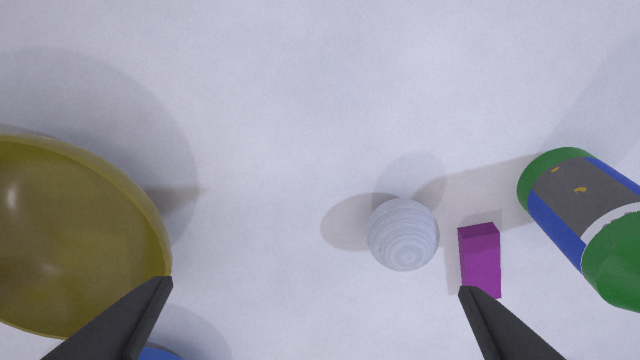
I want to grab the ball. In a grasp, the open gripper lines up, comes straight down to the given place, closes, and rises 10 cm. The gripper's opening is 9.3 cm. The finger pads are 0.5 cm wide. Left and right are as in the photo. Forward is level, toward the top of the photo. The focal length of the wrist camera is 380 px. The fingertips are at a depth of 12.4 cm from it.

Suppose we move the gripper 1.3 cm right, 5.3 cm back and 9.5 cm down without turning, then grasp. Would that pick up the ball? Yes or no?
No

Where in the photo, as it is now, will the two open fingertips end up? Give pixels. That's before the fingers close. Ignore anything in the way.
[265, 238] and [417, 243]
